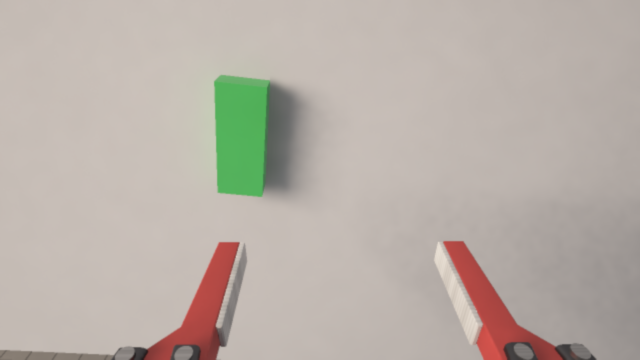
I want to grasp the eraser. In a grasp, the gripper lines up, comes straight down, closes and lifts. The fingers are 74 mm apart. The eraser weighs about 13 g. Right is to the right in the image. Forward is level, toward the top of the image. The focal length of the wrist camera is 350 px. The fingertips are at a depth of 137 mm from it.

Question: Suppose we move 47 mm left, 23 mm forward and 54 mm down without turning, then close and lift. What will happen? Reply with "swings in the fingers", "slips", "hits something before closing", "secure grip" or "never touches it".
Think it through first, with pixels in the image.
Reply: Open fingertips: (164, 142) and (315, 142)
Their height above the table: 9 mm
Way in: clear.
The fingers overlap it by 4 mm from their tips.
Width at the pads: 23 mm
Once gripped, the pads press on it about 5° from head-on.
Weight: about 13 g
Center of mass: (242, 139), 1 mm horizontally from the middle of where it's gripped
The pads can hold that.
Answer: secure grip
